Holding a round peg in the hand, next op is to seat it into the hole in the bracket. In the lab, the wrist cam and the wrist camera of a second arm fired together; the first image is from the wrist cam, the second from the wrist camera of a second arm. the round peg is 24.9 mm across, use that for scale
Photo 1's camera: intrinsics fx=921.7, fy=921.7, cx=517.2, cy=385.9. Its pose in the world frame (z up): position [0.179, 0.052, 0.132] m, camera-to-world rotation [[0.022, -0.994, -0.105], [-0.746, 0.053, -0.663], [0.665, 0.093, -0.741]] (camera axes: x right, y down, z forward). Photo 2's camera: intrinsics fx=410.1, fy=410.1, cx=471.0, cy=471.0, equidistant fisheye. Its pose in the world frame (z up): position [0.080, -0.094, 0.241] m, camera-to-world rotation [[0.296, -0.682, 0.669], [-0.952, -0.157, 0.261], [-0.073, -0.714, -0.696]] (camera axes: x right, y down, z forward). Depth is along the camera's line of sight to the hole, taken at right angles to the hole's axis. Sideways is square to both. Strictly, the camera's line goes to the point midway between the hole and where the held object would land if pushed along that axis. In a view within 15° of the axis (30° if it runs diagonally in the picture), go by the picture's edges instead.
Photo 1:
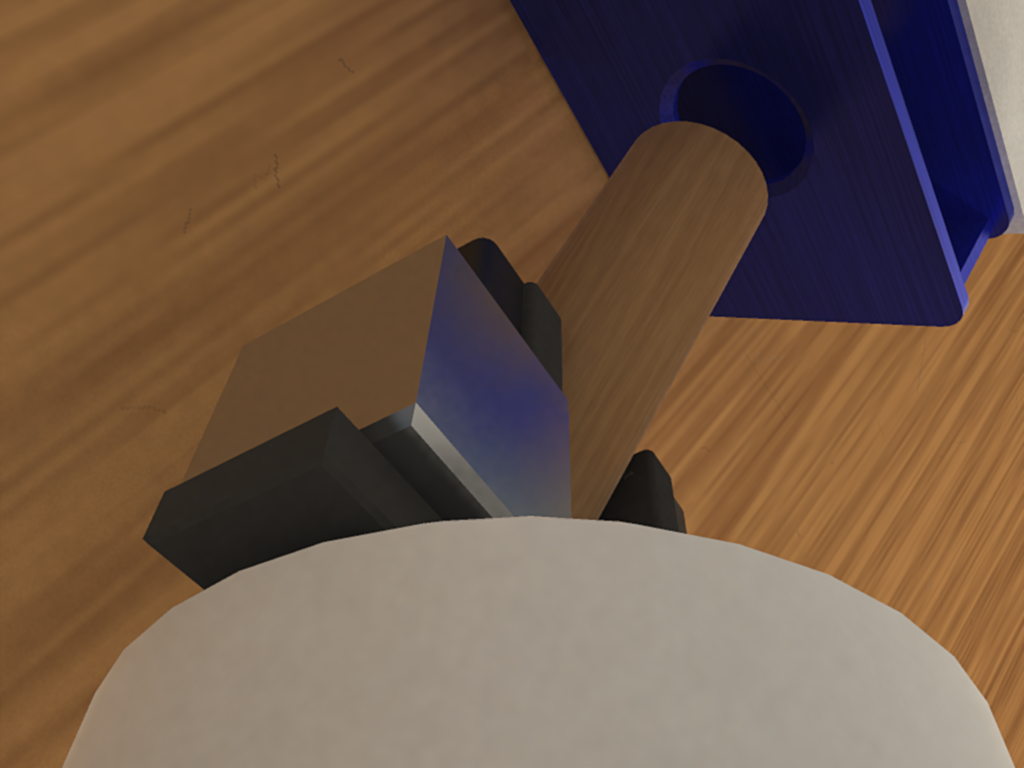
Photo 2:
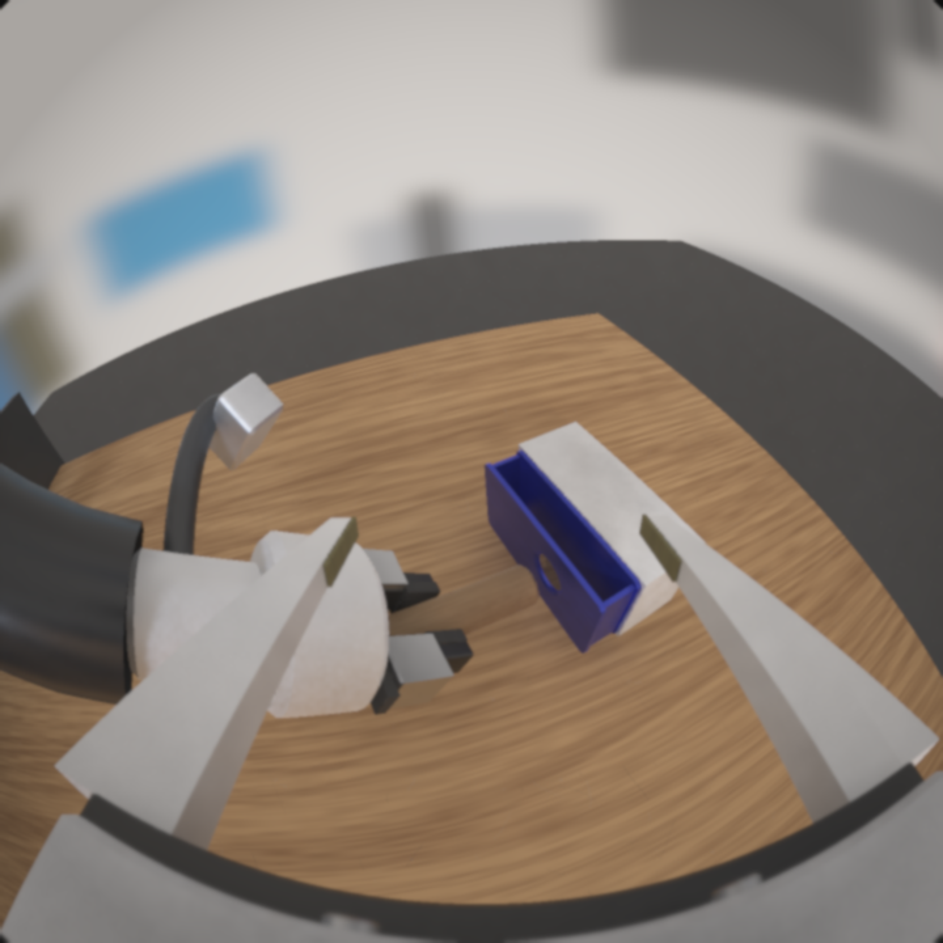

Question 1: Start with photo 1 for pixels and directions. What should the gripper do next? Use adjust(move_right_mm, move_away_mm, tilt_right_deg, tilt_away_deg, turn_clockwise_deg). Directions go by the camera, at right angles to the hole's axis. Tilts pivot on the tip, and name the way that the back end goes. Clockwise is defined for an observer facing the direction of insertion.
adjust(0.0, 0.0, -3, 5, 0)
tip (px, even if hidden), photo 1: (699, 177)
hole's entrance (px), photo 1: (733, 132)
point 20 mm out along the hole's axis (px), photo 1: (678, 207)
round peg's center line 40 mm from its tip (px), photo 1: (595, 345)
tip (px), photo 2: (529, 583)
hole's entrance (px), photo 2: (547, 574)
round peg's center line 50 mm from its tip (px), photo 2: (449, 617)
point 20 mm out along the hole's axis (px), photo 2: (517, 589)
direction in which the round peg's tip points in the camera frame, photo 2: [0.90, -0.27, 0.35]
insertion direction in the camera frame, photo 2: [0.89, -0.36, 0.28]
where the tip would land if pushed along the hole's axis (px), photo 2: (546, 574)
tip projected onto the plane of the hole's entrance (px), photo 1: (733, 132)
